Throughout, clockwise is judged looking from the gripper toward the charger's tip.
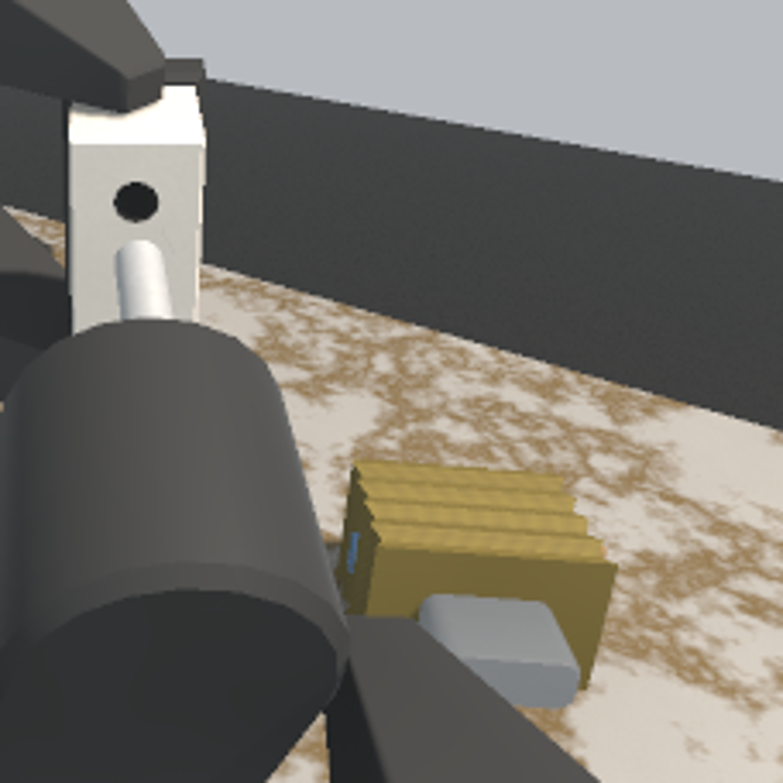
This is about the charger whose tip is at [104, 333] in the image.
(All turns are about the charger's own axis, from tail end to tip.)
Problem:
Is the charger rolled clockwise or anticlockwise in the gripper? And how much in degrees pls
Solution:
19 degrees clockwise
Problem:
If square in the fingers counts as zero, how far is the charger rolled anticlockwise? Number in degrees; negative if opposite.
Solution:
-19
